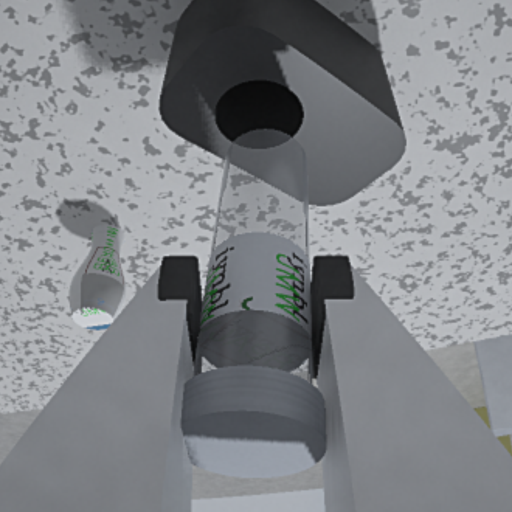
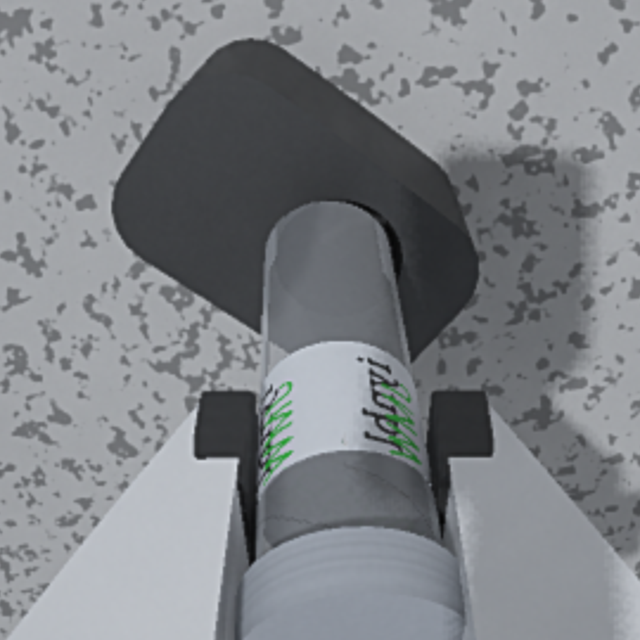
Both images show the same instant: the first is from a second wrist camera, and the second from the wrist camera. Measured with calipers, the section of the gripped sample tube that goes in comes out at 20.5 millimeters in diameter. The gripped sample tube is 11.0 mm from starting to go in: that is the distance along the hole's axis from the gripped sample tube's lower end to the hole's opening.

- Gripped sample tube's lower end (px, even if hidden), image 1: (266, 161)
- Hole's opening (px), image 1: (259, 116)
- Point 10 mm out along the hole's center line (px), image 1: (259, 141)
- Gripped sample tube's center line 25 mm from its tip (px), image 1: (262, 226)
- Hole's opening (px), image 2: (338, 259)
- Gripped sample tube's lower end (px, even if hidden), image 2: (327, 252)
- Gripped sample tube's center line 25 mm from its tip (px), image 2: (333, 343)
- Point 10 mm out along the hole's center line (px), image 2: (338, 282)
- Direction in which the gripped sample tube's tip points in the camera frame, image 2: [-0.09, -0.71, 0.70]
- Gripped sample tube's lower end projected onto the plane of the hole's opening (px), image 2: (328, 229)
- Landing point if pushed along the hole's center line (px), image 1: (265, 133)
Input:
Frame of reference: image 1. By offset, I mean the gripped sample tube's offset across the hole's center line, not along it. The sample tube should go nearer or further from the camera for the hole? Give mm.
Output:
Nearer, 6 mm.
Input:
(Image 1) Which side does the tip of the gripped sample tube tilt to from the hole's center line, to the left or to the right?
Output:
Right
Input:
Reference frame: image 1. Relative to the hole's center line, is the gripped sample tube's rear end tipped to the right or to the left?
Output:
Left
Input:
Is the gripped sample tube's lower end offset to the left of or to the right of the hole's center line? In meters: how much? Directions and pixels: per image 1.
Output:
0.002 m right
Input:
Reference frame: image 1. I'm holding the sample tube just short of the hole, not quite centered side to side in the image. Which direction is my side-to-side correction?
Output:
Leftward.
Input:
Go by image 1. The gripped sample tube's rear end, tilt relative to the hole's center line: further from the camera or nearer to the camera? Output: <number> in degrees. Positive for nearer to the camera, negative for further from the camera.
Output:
8
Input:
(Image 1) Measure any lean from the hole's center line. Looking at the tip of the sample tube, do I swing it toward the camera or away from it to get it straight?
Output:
Toward
